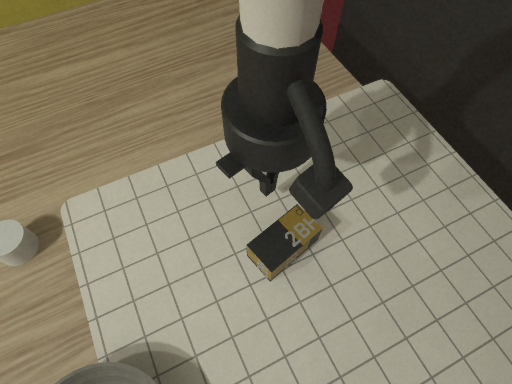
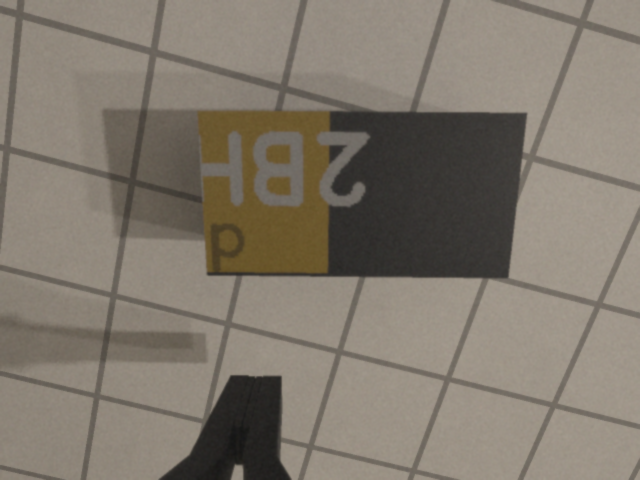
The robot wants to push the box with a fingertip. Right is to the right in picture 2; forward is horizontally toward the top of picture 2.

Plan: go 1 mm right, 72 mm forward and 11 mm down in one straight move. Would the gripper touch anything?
Yes.
